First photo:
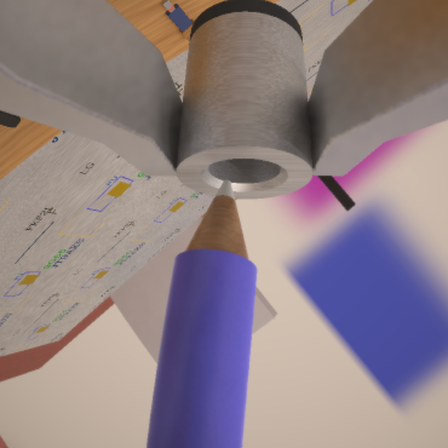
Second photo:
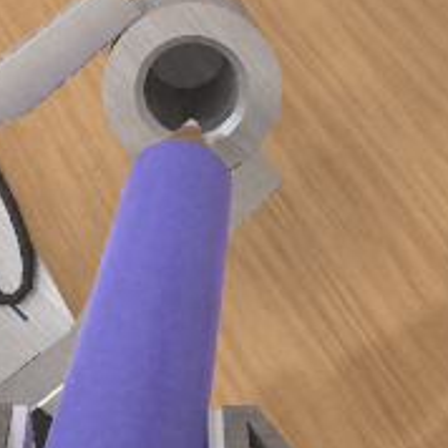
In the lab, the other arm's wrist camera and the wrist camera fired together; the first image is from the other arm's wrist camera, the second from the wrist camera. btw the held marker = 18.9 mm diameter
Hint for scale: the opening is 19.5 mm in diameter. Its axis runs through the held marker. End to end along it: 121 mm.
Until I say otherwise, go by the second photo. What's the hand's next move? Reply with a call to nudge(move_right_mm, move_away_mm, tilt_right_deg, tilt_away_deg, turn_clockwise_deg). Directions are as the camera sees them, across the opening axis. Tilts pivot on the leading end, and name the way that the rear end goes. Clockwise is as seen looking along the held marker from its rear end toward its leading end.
nudge(0.8, -5.7, 9, -11, 0)
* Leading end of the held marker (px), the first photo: (227, 182)
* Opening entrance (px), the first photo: (244, 176)
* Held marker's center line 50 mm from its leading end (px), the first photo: (201, 384)
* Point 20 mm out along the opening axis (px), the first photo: (243, 250)
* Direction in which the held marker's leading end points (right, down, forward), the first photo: [0.08, -0.85, 0.52]
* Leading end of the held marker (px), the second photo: (192, 123)
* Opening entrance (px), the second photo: (192, 92)
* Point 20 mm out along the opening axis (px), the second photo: (195, 119)
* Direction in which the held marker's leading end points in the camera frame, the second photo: [0.13, -0.42, 0.90]
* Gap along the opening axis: 3.0 mm
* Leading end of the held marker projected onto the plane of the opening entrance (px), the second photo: (191, 119)
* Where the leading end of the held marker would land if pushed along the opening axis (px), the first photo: (227, 171)
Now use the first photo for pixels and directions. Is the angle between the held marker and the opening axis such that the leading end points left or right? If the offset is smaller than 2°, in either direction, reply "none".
Right
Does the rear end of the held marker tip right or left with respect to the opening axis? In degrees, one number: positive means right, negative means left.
-5
